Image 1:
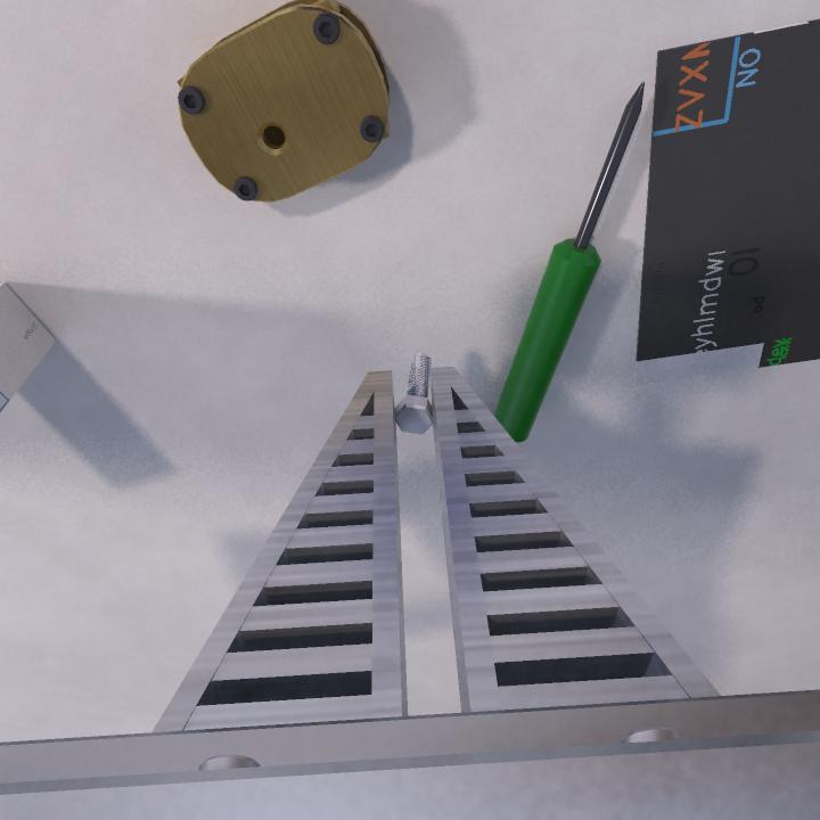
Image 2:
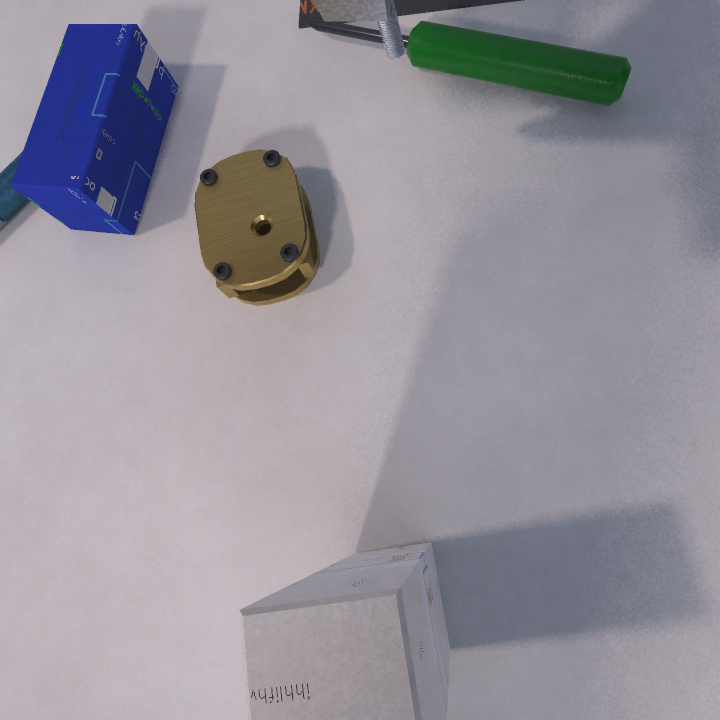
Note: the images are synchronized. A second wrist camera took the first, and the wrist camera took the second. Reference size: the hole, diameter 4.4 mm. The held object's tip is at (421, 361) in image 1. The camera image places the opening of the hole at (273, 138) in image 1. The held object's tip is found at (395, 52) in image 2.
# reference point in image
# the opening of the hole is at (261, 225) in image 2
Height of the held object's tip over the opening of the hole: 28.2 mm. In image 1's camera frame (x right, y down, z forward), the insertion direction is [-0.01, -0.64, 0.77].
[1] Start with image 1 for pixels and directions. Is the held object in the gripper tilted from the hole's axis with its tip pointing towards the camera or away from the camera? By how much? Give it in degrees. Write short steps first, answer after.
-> Tip at (421, 361)
10 mm back along its center line: (417, 390)
If it were straight, that would be at (423, 393)
The difference has a component of 1.6 px towards the camera
At about 4.37 px/mm, that's 1.6 / 4.37 = 0.4 mm
Its tail end leans asin(0.4 / 10) = 2° that way, so its tip points away from the camera
Final answer: Away, 2°

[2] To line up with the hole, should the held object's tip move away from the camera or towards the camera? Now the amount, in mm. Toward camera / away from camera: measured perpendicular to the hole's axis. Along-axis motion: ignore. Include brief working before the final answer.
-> Image 1: tip at (421, 361), hole at (273, 138)
Image 2: tip at (395, 52), hole at (261, 225)
Let g be the gap along the axis, d the offset away from image 1's camera, and s the offset to the right in image 1
s ≈ 35.1 mm
In image 1 it looks 19.7 mm out along the axis: 0.34 g + 0.87 d - 0.37 s = 19.7
In image 2 it looks 13.0 mm out along the axis: 0.57 g - 0.69 d + 0.44 s = 13.0
Solving: g = 28.0 mm, d = 26.6 mm
Final answer: Towards, 26.6 mm
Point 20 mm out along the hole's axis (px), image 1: (254, 174)
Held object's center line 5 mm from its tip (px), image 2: (391, 34)
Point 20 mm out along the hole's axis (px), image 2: (231, 182)
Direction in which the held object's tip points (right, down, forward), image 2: [0.25, 0.17, 0.95]
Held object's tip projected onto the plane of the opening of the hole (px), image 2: (407, 138)
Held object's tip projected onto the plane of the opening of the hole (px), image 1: (419, 289)

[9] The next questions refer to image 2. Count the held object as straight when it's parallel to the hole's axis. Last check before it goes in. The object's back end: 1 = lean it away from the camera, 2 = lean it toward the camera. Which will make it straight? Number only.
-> 1

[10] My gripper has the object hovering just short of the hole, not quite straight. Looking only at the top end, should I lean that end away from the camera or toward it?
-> Away from the camera.
